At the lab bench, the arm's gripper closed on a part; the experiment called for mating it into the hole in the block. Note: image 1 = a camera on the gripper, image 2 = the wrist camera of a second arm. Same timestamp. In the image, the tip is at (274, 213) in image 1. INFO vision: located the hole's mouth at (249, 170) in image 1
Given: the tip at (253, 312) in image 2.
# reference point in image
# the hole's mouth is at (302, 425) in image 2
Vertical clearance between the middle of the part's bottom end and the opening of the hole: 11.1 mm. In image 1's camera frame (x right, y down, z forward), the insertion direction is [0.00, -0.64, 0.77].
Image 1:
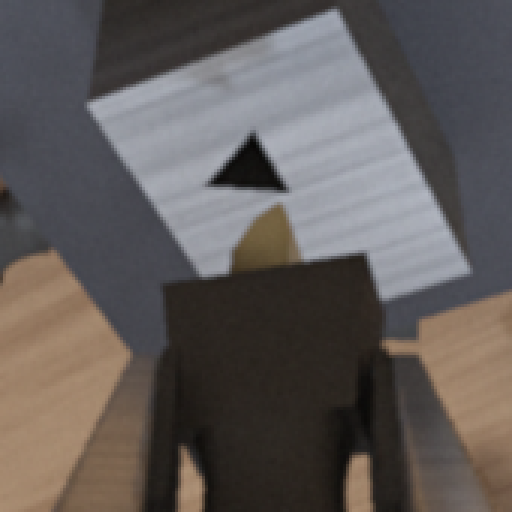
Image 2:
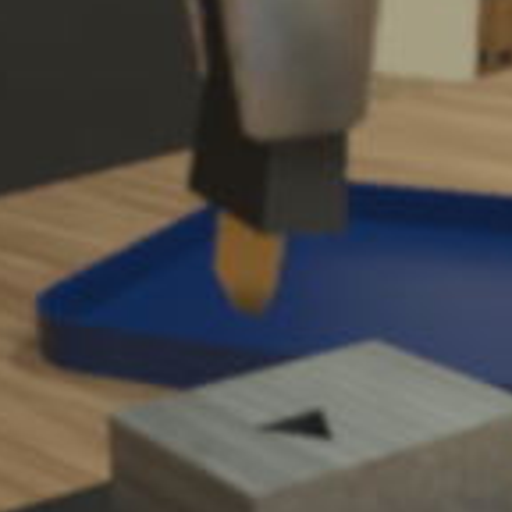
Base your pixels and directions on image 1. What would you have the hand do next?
Swing the part's back end 6 deg closer to the camera, pivoting on its tip. Twist it 11 deg counterclockwise, as seen from its back end. Shift the part 2 mm left and 4 mm farther from the camera. Then slide it straight in.

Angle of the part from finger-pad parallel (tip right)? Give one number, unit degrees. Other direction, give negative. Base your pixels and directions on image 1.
0
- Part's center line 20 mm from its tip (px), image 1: (274, 396)
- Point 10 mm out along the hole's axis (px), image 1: (248, 239)
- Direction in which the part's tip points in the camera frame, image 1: [0.00, -0.72, 0.69]
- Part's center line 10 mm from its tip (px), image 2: (263, 208)
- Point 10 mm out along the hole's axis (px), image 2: (301, 327)
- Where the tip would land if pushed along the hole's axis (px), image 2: (255, 420)
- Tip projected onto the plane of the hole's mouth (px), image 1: (274, 136)
